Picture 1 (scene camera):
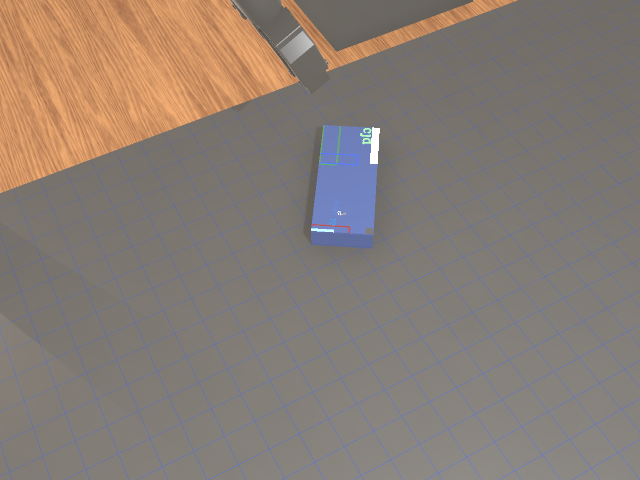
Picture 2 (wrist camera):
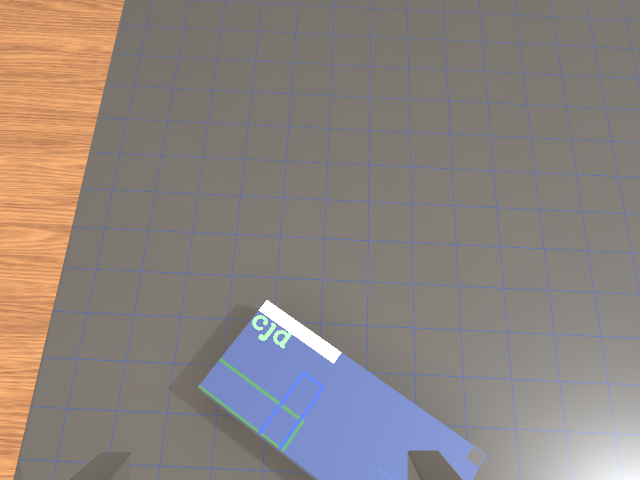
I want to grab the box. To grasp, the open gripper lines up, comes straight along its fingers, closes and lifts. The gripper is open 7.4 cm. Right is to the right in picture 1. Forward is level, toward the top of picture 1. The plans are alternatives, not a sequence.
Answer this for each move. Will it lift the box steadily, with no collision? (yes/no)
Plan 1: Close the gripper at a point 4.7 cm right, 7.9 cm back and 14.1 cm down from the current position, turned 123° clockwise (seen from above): no
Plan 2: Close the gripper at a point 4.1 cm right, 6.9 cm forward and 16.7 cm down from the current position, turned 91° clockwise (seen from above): no
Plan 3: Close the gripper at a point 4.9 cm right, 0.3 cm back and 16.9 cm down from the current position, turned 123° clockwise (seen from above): yes
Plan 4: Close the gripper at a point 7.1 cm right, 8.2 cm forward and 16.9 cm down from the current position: no
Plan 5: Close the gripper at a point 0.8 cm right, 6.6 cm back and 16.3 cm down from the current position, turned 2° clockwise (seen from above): no
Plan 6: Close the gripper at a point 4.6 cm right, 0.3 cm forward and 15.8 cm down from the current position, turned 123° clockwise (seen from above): yes
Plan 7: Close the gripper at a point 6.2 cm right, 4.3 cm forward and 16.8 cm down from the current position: no
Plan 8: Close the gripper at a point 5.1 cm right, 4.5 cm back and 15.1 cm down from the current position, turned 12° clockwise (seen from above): no
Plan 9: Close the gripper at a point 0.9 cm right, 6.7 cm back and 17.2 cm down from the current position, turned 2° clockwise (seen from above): no
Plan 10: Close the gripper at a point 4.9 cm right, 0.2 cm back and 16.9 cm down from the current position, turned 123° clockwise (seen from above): yes
